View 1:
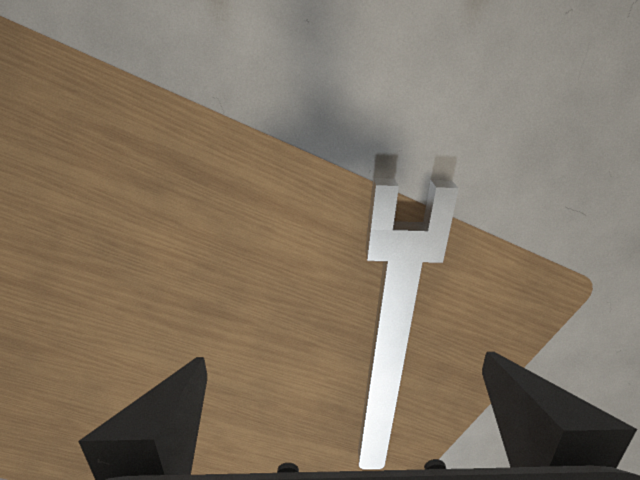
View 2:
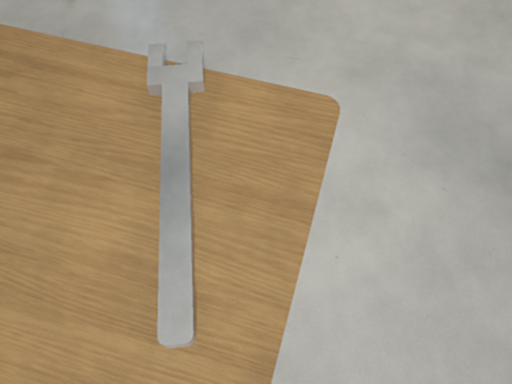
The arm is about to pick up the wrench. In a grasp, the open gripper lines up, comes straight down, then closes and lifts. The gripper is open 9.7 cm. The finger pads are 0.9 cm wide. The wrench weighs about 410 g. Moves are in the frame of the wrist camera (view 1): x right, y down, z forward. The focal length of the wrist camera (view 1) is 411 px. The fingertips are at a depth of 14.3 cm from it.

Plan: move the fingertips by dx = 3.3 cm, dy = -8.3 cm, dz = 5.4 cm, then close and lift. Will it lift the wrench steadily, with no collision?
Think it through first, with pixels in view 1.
Open fingertips: (307, 159) and (508, 156)
Their height above the table: 0.9 cm
Way in: clear.
Between the pads: nothing. They close 0.8 cm to the side of it.
Answer: No.

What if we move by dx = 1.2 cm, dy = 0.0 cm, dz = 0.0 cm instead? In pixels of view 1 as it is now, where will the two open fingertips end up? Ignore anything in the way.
(239, 366) and (516, 361)

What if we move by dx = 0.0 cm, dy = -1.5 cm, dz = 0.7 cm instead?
(211, 318) and (475, 313)

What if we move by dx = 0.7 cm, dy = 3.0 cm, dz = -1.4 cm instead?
(216, 477) and (524, 470)

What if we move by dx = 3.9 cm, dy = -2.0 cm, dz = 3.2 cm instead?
(319, 296) and (545, 292)
